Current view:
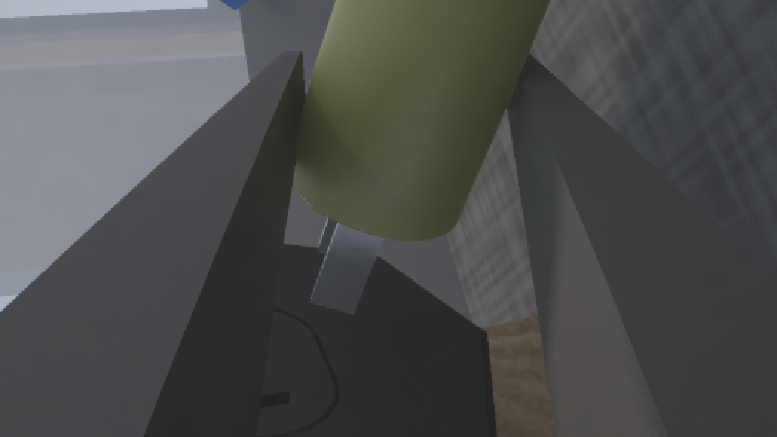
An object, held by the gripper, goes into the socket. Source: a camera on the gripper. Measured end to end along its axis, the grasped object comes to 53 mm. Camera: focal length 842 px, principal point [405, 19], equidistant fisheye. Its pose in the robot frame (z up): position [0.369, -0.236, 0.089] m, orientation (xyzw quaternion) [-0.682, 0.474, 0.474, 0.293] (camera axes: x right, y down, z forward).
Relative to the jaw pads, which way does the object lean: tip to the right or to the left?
Left
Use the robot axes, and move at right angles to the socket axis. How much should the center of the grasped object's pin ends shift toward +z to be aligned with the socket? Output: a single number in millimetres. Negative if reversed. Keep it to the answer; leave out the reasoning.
+13.9
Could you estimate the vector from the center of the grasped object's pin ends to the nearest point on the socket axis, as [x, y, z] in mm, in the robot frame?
[0.0, -8.7, 13.9]
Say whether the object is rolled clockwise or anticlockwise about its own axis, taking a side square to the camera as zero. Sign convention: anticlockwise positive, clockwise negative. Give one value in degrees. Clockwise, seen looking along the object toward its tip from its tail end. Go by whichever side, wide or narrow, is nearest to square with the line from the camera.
+8.6
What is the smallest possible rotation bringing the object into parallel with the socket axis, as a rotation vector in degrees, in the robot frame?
[0, -13, 3]
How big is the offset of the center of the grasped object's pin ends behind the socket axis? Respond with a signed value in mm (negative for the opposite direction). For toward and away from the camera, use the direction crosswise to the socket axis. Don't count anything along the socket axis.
+12.4
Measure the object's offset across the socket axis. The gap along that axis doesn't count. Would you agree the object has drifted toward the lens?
No
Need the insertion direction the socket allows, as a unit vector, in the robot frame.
[-1.00, 0.00, 0.00]
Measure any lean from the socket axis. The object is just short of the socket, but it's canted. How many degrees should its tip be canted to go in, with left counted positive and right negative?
-12.9°
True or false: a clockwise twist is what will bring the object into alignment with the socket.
False
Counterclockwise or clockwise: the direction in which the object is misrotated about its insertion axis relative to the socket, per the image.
clockwise
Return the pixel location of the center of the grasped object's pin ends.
[334, 280]
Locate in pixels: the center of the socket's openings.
[255, 368]
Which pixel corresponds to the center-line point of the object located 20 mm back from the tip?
[375, 169]
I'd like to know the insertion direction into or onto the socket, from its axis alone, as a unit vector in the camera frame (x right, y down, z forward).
[-0.10, 0.92, 0.37]
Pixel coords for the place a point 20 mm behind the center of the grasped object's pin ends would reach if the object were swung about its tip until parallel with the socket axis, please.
[342, 166]
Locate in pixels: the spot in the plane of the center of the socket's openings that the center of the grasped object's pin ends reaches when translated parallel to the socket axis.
[331, 313]
